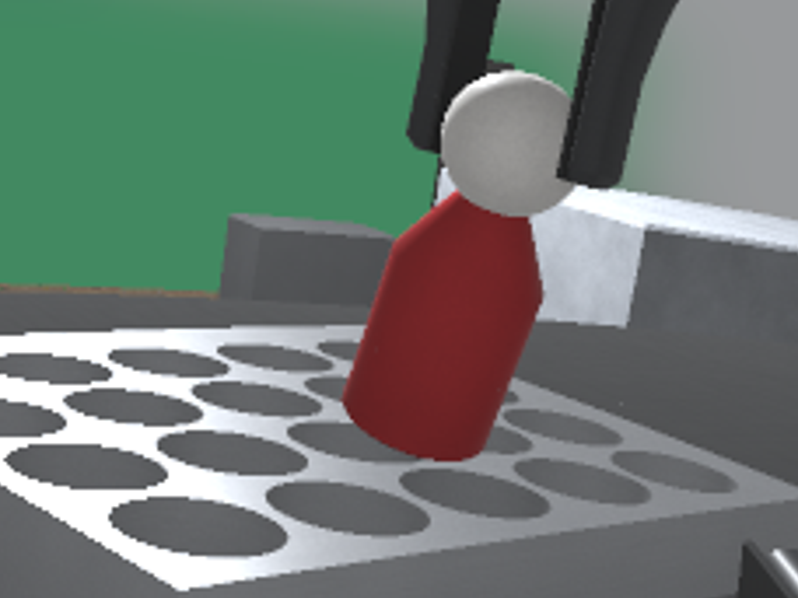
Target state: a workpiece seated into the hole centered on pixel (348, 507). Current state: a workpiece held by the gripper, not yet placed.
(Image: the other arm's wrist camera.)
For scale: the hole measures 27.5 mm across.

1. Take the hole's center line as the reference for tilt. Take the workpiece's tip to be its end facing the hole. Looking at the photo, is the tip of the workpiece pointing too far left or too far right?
It's pointing too far left.

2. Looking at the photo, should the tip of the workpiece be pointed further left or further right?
It should be pointed further right.

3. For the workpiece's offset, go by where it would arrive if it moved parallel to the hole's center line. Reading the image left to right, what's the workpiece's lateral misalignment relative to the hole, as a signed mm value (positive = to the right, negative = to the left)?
+8.5 mm

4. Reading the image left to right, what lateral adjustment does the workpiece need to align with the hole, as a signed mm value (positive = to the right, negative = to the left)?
-8.5 mm

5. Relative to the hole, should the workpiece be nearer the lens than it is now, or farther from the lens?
Nearer

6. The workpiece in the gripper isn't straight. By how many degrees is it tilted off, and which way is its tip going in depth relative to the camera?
13°, tip away from the camera

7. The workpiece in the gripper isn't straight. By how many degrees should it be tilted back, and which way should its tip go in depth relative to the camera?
13°, tip toward the camera

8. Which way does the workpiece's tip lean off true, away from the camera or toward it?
Away
